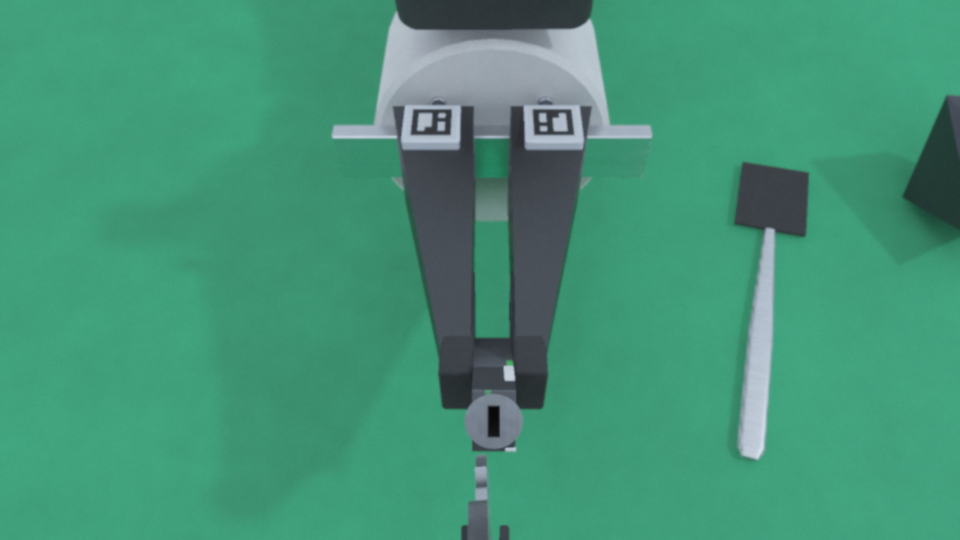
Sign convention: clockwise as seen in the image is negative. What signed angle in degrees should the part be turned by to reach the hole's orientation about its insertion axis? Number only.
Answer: -5.6
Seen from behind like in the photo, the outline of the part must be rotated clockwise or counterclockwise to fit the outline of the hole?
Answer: clockwise
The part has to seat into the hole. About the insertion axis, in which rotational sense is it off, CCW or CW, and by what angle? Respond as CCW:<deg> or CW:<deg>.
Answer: CCW:5.6
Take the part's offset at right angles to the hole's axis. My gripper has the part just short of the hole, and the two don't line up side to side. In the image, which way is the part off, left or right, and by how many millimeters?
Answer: Left, 2.6 mm
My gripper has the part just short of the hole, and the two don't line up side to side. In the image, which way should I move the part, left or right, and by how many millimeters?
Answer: Right, 2.6 mm
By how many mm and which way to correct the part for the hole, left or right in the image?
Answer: 2.6 mm right
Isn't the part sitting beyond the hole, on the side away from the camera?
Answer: Yes
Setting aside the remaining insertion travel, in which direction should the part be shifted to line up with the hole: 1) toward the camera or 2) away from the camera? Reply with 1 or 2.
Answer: 1
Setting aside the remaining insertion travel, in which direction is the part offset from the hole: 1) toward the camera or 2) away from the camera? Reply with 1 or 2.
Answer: 2
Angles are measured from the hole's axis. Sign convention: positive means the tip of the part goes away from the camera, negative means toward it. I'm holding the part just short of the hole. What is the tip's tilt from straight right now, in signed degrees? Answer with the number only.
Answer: -8.3
